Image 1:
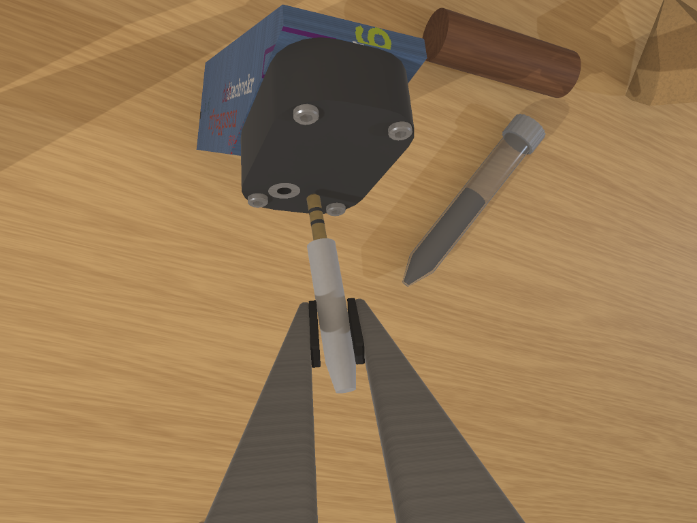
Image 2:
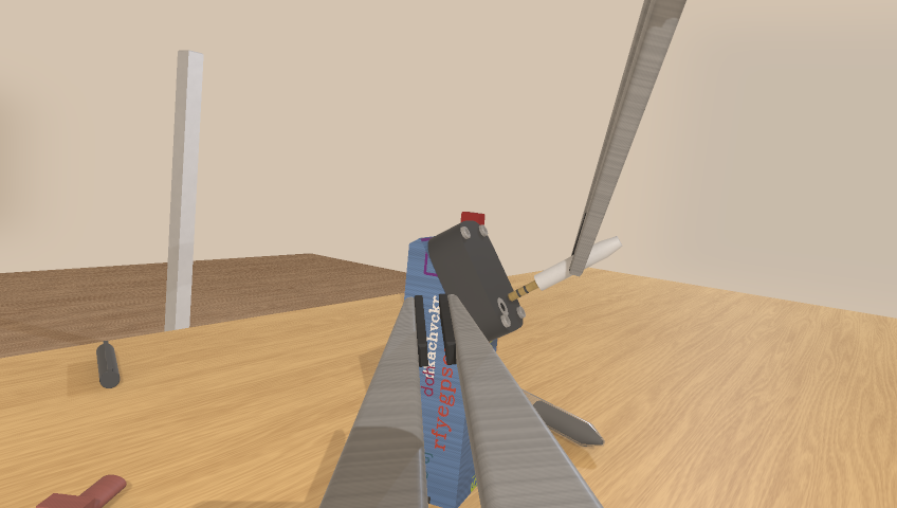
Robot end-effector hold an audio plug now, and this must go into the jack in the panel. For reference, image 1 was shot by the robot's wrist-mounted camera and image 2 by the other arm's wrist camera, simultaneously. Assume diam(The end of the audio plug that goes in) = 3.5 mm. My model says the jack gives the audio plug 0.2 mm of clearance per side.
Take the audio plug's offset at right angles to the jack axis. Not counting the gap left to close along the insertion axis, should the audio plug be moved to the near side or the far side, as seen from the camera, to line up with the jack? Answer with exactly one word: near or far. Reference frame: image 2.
near
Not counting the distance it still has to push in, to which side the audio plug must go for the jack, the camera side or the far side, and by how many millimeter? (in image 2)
To the camera side, 7.0 mm.
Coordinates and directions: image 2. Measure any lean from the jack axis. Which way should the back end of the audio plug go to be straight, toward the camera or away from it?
Toward the camera, by 4°.
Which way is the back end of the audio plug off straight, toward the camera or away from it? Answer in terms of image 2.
Away from the camera, by 4°.
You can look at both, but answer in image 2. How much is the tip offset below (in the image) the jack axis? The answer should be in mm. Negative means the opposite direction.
-2.3
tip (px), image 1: (312, 196)
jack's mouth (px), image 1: (284, 190)
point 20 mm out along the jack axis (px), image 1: (287, 262)
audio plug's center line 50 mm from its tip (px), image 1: (345, 386)
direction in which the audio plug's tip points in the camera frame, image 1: [-0.17, -0.91, 0.38]
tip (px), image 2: (509, 298)
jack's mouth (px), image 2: (502, 307)
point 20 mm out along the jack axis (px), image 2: (545, 287)
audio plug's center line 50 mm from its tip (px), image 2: (617, 242)
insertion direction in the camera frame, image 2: [-0.83, 0.42, 0.38]
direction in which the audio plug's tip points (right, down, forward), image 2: [-0.83, 0.46, 0.30]
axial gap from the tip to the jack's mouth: 1.8 mm
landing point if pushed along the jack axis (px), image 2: (505, 299)
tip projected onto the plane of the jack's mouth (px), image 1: (312, 190)
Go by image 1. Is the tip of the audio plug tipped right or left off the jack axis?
left
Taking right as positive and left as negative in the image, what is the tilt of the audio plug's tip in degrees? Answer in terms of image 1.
-5°
